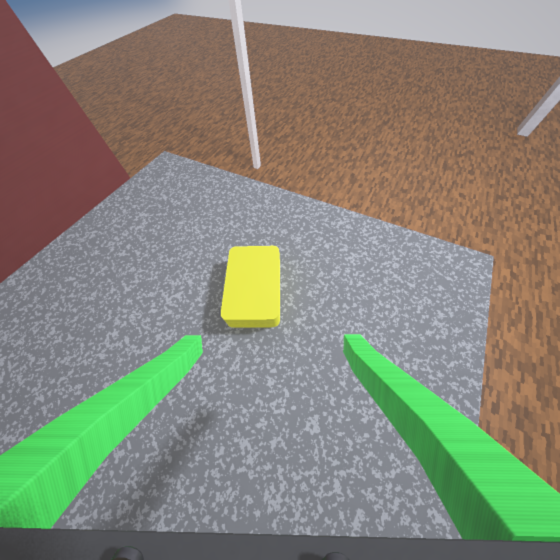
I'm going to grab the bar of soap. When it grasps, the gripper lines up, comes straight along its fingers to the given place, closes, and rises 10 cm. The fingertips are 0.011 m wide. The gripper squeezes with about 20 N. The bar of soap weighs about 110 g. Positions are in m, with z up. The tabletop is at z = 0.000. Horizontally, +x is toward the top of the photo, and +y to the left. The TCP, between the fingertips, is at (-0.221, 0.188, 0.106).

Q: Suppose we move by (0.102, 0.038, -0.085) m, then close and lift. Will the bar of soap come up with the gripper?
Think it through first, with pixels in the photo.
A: Open fingertips: (209, 271) and (281, 270)
Their height above the table: 0.021 m
Way in: clear.
The fingers overlap it by 0.012 m from their tips.
Width at the pads: 0.058 m
Once gripped, the pads press on it head-on.
Weight: about 110 g
Center of mass: (253, 285)
The pads can hold that.
Answer: Yes.

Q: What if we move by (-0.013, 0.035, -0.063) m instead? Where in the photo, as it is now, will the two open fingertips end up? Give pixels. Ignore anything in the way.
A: (182, 379) and (284, 379)

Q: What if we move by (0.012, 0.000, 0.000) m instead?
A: (205, 324) and (340, 323)
